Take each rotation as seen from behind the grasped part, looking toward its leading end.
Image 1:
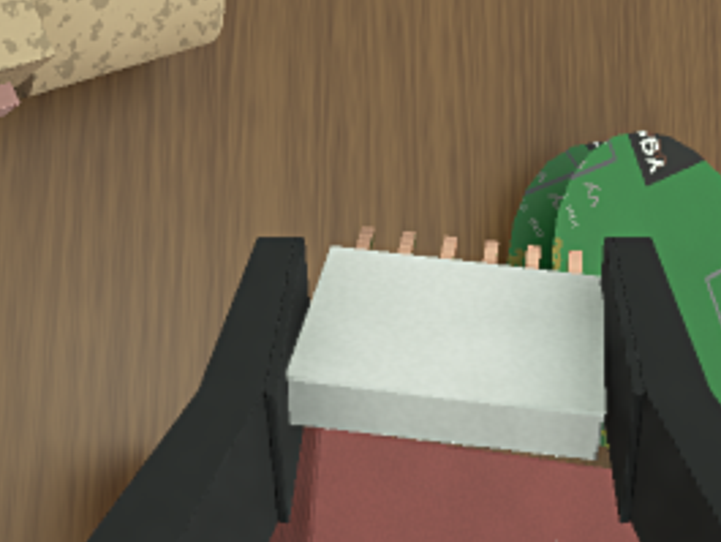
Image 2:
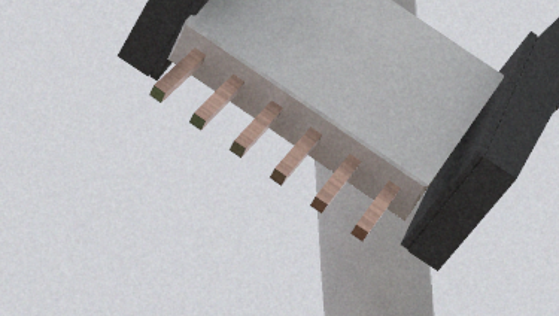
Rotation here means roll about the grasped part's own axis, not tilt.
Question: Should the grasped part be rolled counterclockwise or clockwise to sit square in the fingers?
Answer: counterclockwise
